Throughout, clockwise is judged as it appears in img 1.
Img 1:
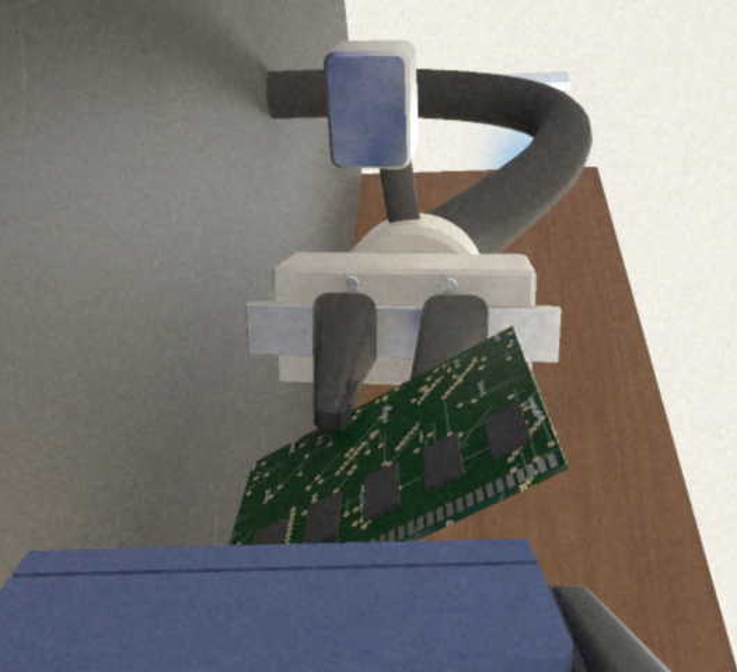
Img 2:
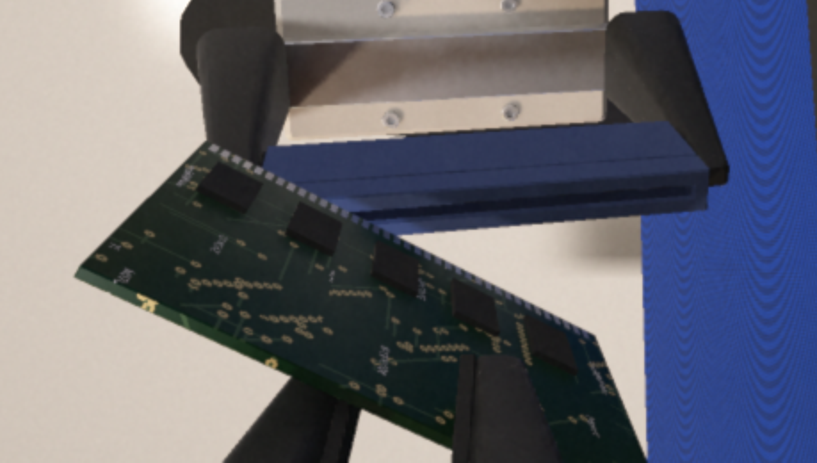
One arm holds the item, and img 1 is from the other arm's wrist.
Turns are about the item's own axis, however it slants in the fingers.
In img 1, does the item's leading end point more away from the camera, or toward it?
Toward
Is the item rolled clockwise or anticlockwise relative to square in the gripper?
Anticlockwise
